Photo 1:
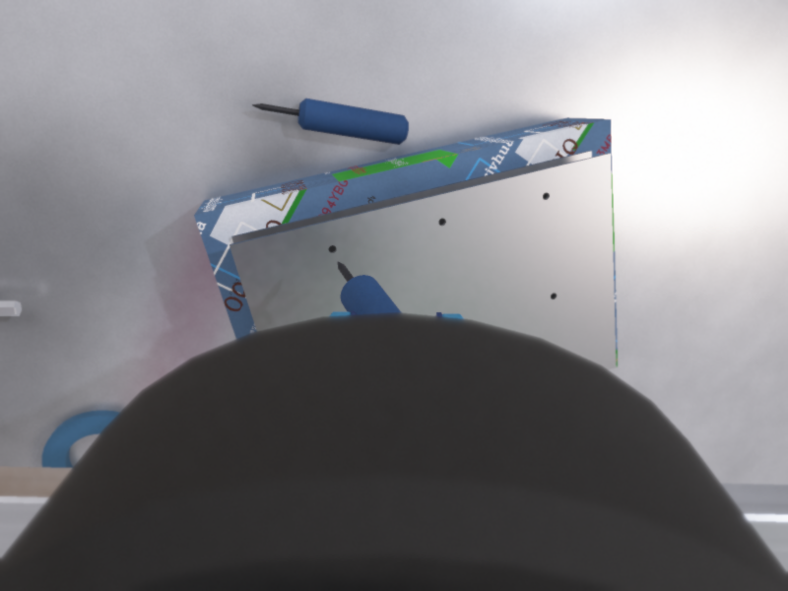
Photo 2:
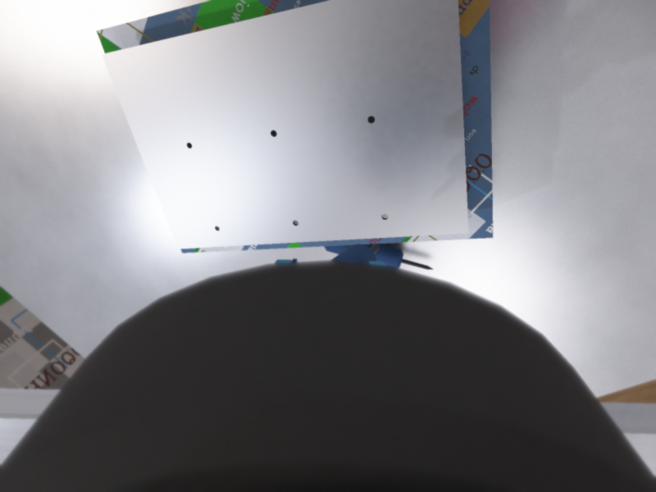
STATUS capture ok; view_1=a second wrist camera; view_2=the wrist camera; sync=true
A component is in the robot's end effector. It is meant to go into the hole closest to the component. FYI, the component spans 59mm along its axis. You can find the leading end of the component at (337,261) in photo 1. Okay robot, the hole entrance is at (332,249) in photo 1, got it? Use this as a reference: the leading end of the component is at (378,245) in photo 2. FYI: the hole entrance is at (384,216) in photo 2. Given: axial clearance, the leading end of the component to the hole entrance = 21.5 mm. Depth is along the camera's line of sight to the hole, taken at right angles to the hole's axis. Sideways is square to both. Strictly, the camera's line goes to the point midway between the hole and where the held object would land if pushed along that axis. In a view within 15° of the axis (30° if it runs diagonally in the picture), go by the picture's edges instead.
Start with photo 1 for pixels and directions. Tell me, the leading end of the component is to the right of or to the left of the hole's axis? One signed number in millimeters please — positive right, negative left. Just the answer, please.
-0.2
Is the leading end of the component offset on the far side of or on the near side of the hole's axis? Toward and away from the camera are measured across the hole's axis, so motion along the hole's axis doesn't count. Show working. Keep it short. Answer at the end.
Photo 1: tip at (337,261), hole at (332,249)
Photo 2: tip at (378,245), hole at (384,216)
Let g be the gap along the axis, d the offset away from photo 1's camera, and s the offset to the right in photo 1
s ≈ -0.2 mm
In photo 1 it looks 4.1 mm out along the axis: 0.27 g + 0.96 d = 4.1
In photo 2 it looks 10.7 mm out along the axis: 0.44 g - 0.74 d + 0.51 s = 10.7
Solving: g = 21.5 mm, d = -1.8 mm
=> Near side
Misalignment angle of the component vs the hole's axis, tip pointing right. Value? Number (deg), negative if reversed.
-6
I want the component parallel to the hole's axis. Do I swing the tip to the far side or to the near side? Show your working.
If it were straight, the component would be seen about 17° from end-on
It's seen about 33° from end-on
Its back end leans 33 - 17 = 16° to the far side, so its tip points to the near side
=> Far side
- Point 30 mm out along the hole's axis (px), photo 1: (344,275)
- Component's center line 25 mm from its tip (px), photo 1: (368,304)
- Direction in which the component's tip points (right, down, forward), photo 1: [-0.39, -0.51, 0.77]
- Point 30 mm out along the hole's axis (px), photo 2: (372,253)
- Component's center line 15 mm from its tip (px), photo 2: (364,257)
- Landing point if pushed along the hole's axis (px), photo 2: (386,220)
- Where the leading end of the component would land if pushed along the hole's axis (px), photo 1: (329,244)
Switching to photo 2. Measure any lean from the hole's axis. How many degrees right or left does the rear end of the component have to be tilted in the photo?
13° right.
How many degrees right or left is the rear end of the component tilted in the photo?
13° left.
